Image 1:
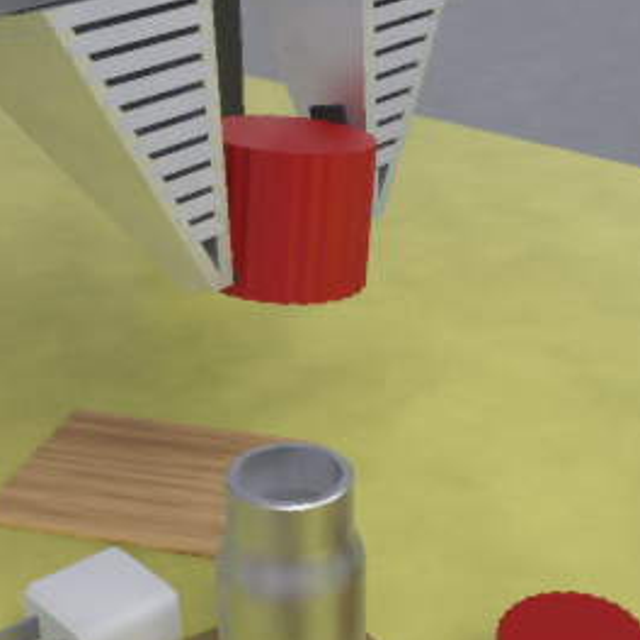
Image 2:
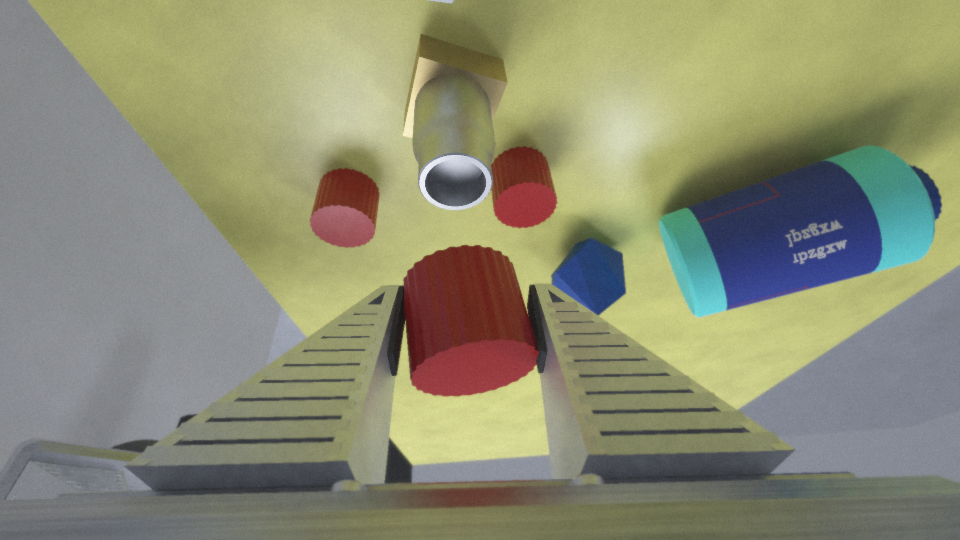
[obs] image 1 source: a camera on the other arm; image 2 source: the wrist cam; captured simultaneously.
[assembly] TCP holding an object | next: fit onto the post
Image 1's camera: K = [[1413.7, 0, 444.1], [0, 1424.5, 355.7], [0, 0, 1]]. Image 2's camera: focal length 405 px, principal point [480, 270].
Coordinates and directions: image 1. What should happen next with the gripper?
Tilt the object's rear end 4 deg to the left and 5 deg toward the viewer, pivoting on its leading end. Shift the object 0.8 mm to the right and 0.7 mm toward the viewer. Then slide it straight on.
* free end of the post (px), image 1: [289, 472]
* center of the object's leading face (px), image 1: [281, 277]
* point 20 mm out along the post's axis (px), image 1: [287, 385]
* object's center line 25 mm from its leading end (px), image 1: [288, 148]
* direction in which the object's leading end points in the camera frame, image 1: [-0.10, 0.93, 0.35]
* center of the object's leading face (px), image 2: [459, 281]
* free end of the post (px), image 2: [455, 184]
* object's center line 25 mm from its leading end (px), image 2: [474, 361]
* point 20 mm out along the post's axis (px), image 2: [457, 226]
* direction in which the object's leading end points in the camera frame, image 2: [-0.18, -0.79, 0.59]
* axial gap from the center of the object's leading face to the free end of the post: 43.0 mm
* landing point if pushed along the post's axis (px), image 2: [455, 182]
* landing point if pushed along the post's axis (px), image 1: [285, 471]
